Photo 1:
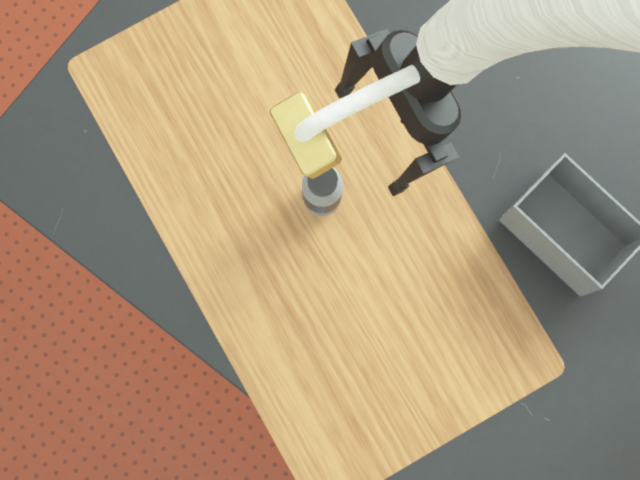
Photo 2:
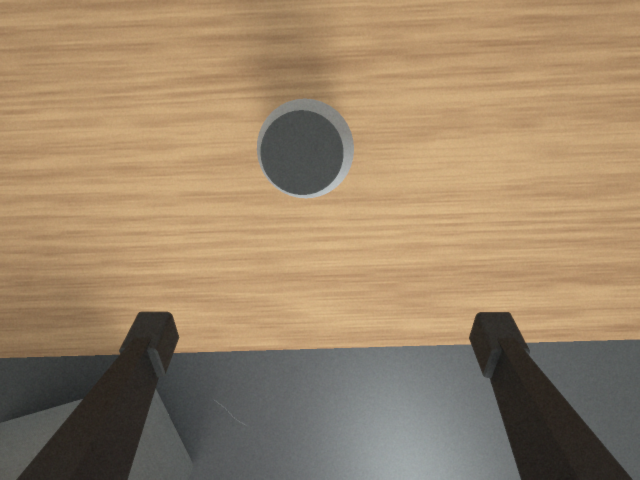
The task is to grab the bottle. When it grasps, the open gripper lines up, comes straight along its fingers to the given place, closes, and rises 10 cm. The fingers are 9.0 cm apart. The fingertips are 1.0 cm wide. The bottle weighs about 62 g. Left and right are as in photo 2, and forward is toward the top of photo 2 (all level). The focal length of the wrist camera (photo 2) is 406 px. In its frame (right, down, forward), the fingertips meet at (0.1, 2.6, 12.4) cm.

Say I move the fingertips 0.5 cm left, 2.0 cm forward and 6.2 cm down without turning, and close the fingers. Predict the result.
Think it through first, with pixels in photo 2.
Open fingertips: (210, 217) and (415, 217)
Their height above the table: 5.1 cm
Way in: clear.
Between the pads: nothing. They close 0.6 cm to the side of it.
Answer: The fingers miss it, and close on air.
